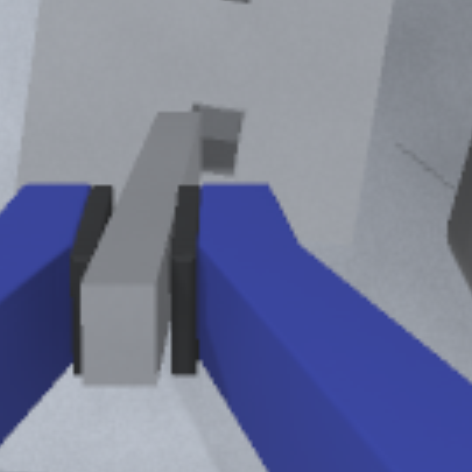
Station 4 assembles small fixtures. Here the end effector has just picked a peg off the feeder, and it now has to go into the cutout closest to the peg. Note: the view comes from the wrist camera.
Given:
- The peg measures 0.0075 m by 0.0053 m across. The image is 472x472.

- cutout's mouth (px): [214, 141]
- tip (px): [179, 142]
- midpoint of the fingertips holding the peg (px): [146, 238]
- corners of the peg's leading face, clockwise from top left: [157, 111], [201, 111], [201, 172], [158, 172]
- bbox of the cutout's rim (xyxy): [184, 105, 243, 177]
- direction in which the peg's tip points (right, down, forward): [0.04, -0.16, 0.99]
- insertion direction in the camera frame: [0.04, -0.16, 0.99]
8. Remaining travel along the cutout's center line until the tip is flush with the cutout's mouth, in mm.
Hard to tell from nearly end-on: probably 0 to 14 mm. A side view would help.
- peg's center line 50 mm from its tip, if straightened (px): [150, 236]
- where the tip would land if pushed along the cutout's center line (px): [184, 127]
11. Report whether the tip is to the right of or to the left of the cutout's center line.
left
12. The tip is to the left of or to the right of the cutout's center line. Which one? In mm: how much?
left, 4 mm
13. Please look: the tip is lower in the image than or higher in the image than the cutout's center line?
higher
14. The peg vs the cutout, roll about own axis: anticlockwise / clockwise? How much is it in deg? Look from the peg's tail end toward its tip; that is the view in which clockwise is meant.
anticlockwise, 9°
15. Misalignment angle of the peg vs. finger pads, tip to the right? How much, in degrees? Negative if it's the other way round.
+1
